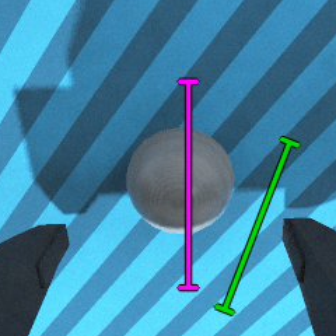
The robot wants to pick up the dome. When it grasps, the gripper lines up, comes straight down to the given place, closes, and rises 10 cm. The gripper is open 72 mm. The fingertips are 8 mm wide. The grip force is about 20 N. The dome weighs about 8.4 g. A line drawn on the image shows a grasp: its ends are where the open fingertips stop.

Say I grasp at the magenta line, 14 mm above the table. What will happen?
It slips out of the fingers as they lift.
